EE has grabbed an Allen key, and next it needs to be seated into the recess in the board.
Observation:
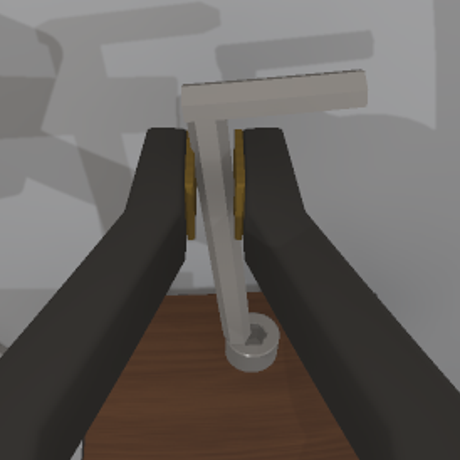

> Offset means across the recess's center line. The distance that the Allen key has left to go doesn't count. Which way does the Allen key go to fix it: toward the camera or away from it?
Away from the camera, 1 mm.
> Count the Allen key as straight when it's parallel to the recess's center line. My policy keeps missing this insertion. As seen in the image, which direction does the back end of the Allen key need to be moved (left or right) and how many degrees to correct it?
Right, 6 degrees
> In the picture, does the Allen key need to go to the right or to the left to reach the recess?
It needs to go to the right.
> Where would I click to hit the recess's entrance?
[252, 333]
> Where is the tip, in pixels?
[237, 335]
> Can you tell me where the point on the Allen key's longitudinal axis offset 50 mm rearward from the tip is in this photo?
[219, 208]
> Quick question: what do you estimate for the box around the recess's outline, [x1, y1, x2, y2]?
[239, 323, 266, 344]
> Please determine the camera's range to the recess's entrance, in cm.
16.0 cm
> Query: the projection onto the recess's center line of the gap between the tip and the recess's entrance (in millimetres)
0 mm
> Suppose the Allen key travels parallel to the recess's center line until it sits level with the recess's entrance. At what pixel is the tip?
[237, 335]
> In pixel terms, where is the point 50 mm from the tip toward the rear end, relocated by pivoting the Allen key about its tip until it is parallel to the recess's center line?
[244, 207]
